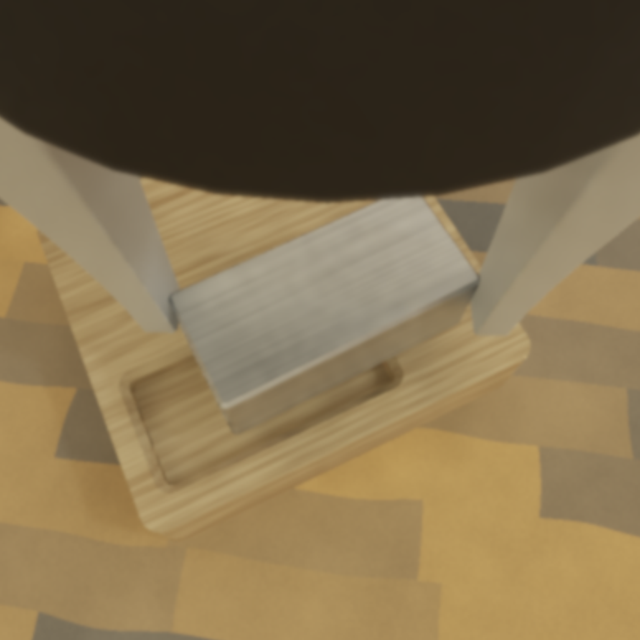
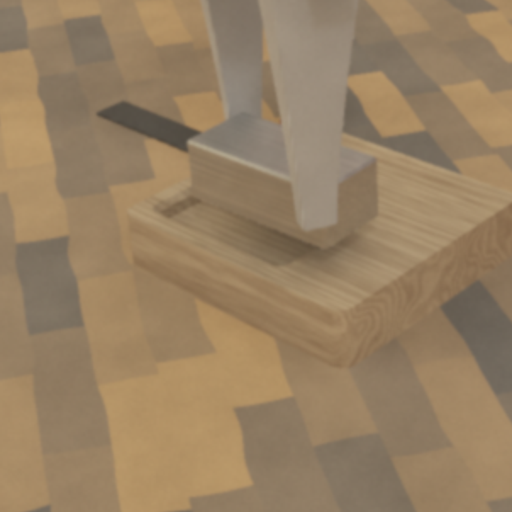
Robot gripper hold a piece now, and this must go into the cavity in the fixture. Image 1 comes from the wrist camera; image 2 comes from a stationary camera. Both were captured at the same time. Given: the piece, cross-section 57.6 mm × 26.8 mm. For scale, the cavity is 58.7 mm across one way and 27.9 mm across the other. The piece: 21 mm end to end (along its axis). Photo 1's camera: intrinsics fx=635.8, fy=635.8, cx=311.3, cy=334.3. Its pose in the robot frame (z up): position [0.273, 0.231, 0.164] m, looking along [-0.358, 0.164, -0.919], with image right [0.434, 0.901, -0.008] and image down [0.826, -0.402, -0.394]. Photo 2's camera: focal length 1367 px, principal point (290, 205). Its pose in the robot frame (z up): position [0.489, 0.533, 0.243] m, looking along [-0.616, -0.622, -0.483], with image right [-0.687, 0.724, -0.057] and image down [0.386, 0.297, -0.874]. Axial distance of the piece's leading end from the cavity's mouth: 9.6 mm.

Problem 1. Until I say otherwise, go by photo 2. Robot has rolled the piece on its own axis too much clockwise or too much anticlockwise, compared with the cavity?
anticlockwise
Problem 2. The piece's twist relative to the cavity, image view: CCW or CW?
CCW
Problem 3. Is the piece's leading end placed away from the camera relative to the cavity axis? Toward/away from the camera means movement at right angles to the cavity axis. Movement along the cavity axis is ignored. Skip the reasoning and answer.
No
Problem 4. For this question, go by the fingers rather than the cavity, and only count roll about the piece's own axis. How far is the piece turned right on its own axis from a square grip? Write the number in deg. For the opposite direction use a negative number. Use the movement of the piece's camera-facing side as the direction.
+29
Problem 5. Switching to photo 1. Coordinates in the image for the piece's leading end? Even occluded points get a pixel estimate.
(323, 329)
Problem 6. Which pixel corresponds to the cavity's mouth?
(261, 378)
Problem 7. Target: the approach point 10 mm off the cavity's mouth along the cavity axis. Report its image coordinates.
(257, 364)
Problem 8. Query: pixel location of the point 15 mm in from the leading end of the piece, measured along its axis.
(325, 300)
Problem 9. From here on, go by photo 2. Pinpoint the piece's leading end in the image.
(283, 206)
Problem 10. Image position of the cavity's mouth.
(245, 218)
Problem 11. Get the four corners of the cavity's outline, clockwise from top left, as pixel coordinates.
(155, 208), (215, 177), (340, 228), (280, 264)
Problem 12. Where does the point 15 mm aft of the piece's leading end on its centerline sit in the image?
(281, 165)
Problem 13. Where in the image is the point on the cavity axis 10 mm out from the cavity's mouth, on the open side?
(243, 191)
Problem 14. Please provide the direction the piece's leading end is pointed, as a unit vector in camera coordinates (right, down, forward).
[0.06, 0.87, 0.49]
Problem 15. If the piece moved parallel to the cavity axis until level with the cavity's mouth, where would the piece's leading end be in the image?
(285, 232)
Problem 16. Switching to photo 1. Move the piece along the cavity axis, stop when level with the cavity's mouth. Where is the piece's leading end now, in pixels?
(323, 345)
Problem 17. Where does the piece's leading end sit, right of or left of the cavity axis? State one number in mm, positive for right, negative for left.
+15.7
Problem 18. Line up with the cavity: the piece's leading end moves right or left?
Left
